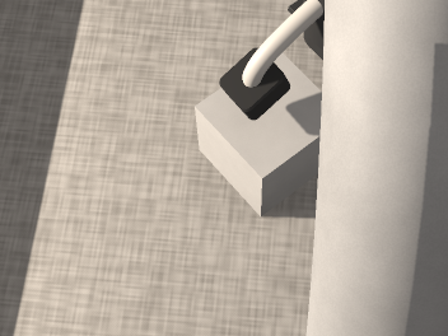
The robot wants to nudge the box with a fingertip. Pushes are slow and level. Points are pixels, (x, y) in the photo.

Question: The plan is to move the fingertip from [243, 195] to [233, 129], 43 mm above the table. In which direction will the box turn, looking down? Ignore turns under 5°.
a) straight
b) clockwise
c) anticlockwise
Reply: b
